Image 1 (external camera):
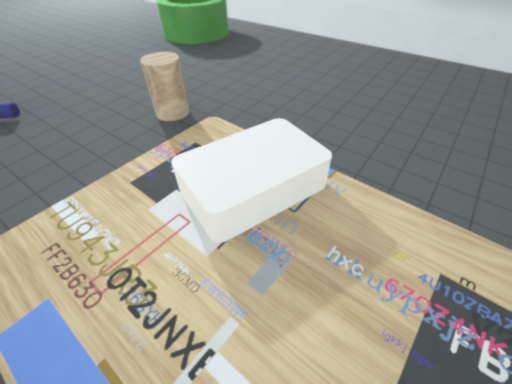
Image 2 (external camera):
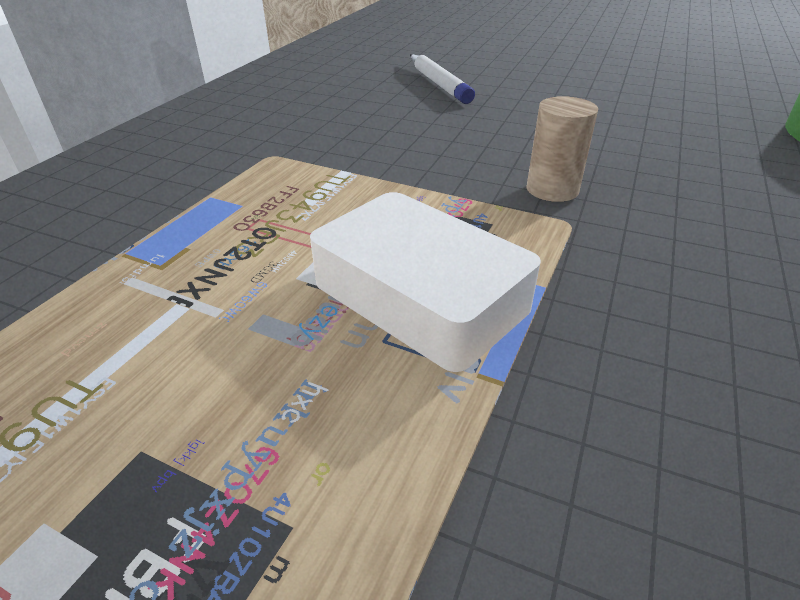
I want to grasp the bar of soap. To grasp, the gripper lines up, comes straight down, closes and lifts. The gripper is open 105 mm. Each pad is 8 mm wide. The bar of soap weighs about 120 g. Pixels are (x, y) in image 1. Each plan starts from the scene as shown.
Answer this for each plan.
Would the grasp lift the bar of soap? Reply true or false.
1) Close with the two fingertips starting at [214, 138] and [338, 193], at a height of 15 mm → true
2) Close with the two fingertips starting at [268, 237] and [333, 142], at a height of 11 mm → false
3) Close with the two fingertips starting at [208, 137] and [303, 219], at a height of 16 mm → true
